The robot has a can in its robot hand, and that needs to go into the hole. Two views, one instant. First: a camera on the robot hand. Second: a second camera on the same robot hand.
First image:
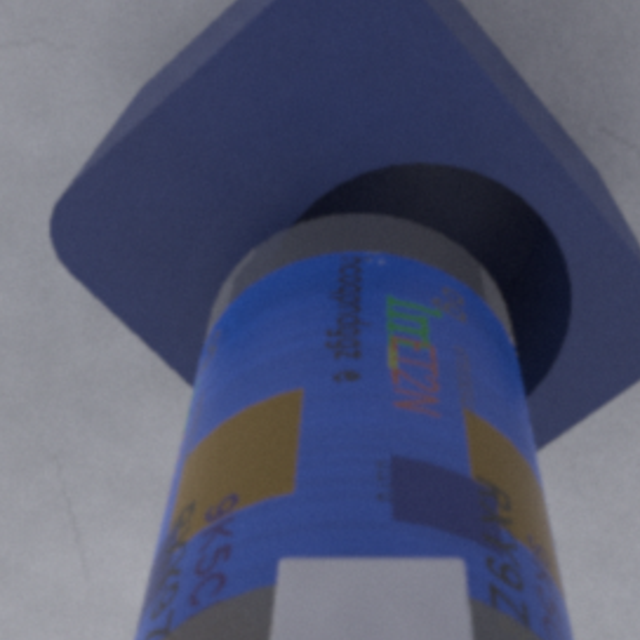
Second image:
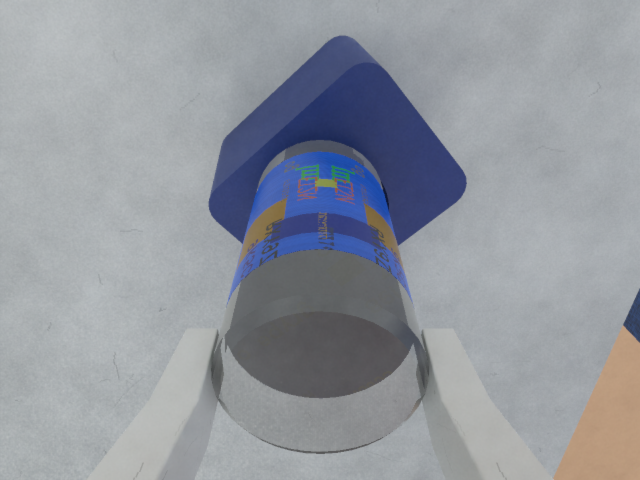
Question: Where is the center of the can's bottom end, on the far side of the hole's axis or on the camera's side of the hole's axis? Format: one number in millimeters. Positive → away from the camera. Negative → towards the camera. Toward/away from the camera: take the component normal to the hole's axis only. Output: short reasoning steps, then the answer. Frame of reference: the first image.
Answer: The first image: leading end at (359, 342), hole at (418, 309)
The second image: leading end at (320, 197), hole at (328, 214)
Let g be the gap along the axis, d the offset away from the first image's camera, and s the offset to the right in the first image
s ≈ -7.8 mm
In the first image it looks 3.6 mm out along the axis: 0.43 g + 0.9 d + 0.06 s = 3.6
In the second image it looks -5.5 mm out along the axis: 0.47 g - 0.16 d + 0.87 s = -5.5
Solving: g = 3.7 mm, d = 2.8 mm
Final answer: 2.8
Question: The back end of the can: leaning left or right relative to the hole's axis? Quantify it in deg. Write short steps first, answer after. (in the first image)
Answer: Leading end at (359, 342)
30 mm back along its center line: (357, 491)
If it were straight, that would be at (357, 470)
The difference has a component of 0.7 px left
At about 9.36 px/mm, that's 0.7 / 9.36 = 0.1 mm
Its back end leans asin(0.1 / 30) = 0° that way
Final answer: 0 deg
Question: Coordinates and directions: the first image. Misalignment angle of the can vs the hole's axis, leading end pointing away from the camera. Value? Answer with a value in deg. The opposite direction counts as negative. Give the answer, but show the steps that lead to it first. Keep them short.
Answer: Leading end at (359, 342)
30 mm back along its center line: (357, 491)
If it were straight, that would be at (357, 470)
The difference has a component of 22.1 px away from the camera
At about 7.84 px/mm, that's 22.1 / 7.84 = 2.8 mm
Its back end leans asin(2.8 / 30) = 5° that way, so its leading end points towards the camera
Final answer: -5
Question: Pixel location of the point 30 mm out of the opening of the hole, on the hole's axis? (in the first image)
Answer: (428, 428)
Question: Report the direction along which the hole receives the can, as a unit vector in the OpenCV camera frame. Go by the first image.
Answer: [0.00, -0.43, 0.90]
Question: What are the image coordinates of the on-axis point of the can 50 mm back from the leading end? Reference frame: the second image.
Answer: (320, 293)
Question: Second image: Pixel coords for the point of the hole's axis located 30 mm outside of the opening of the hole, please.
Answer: (339, 264)
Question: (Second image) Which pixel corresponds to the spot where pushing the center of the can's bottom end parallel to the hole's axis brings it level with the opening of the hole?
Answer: (318, 193)
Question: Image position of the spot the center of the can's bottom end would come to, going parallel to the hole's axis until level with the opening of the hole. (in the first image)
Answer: (360, 329)
